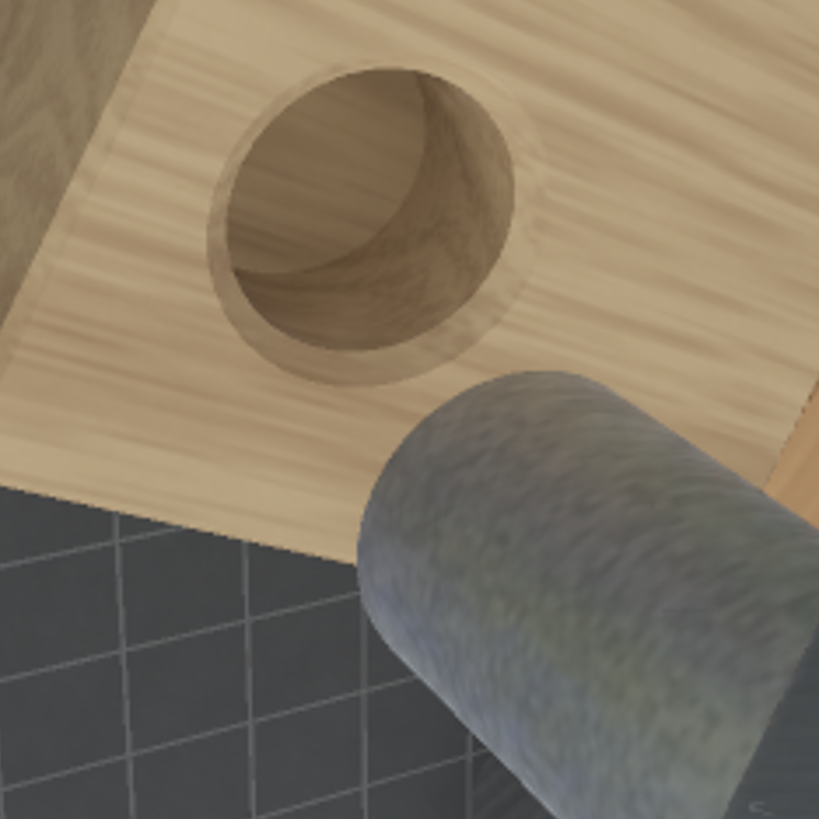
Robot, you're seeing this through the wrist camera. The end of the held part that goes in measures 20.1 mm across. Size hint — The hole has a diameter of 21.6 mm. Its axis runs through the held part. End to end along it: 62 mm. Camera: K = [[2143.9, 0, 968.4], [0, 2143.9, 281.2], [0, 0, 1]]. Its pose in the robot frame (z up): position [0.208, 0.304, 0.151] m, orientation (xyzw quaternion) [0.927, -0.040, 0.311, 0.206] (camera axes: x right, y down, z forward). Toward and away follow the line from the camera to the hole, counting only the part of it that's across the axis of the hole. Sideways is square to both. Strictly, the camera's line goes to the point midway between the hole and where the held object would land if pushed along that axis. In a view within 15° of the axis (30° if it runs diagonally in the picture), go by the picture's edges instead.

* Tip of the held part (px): (516, 527)
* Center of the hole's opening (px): (387, 222)
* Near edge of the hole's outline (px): (286, 124)
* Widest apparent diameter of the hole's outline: 307 px
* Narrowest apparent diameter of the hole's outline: 266 px
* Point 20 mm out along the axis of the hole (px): (510, 326)
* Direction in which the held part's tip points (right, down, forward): [-0.60, -0.28, 0.75]
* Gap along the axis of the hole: 32 mm
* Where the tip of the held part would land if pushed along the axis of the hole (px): (320, 331)

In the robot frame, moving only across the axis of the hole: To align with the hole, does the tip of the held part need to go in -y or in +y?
+y

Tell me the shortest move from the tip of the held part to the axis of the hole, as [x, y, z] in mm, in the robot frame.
[5.4, 7.4, 0.0]

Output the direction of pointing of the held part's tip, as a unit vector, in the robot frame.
[-0.01, -0.08, -1.00]

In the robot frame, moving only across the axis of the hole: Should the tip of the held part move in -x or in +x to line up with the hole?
+x

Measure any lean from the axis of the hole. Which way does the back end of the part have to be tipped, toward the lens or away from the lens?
Away from the lens

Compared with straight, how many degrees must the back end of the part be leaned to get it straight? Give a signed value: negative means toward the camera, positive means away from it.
+3°

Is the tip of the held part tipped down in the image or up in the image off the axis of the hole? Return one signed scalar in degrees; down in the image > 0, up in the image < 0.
3
